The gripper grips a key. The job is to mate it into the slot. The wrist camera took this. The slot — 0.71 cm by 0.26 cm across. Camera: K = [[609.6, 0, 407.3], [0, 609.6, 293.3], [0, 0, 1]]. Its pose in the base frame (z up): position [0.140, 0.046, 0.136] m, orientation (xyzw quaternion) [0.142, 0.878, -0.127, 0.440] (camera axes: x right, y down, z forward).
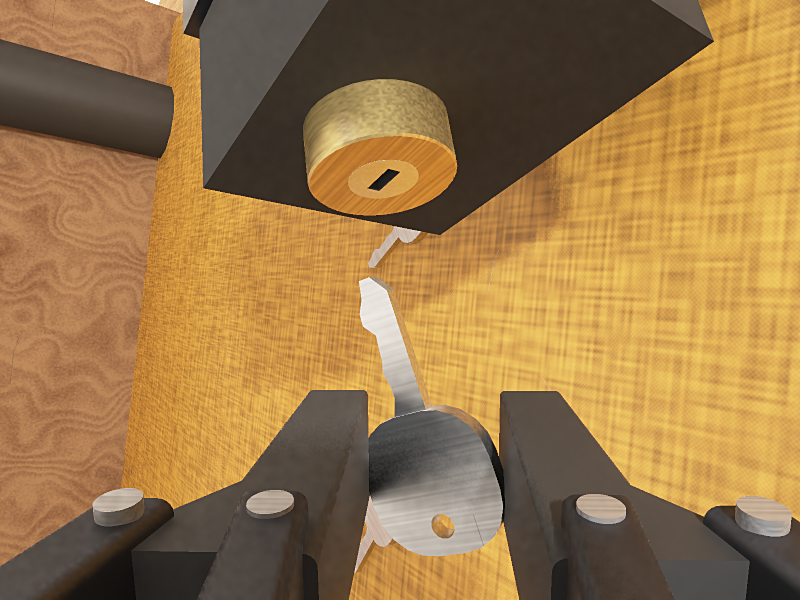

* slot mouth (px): (383, 180)
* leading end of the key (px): (367, 278)
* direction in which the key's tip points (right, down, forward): [-0.31, -0.95, 0.05]
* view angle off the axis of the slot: 58.8°
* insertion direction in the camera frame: [-0.14, -0.93, 0.35]
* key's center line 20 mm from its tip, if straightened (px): (382, 398)
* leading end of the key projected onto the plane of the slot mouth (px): (354, 176)

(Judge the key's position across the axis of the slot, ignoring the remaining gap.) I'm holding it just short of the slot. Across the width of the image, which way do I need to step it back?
To the right.

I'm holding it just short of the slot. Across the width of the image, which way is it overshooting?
To the left.

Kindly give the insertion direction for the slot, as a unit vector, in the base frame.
[0.00, -1.00, 0.00]

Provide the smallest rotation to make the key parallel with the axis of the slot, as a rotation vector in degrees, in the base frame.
[18, 0, 7]

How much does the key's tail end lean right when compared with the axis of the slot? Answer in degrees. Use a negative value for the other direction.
10.4

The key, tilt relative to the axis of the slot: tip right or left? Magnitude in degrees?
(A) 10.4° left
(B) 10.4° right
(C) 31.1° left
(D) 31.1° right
A

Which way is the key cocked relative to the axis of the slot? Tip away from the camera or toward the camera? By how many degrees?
16.9° toward

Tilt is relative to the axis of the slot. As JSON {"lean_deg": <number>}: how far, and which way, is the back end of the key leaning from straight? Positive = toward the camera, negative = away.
{"lean_deg": -16.9}

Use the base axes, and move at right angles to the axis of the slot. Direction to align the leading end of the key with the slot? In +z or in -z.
-z

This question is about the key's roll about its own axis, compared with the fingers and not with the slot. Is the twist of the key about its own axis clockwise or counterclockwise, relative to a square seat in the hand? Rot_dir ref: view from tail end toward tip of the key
counterclockwise

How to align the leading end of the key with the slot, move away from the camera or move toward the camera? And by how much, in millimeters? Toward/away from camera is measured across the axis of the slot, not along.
2.2 mm away

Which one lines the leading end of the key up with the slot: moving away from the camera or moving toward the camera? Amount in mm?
2.2 mm away

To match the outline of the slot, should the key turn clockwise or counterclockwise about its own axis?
counterclockwise

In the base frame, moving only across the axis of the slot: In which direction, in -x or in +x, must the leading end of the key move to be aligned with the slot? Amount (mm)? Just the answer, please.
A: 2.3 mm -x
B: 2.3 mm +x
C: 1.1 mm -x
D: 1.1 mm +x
C
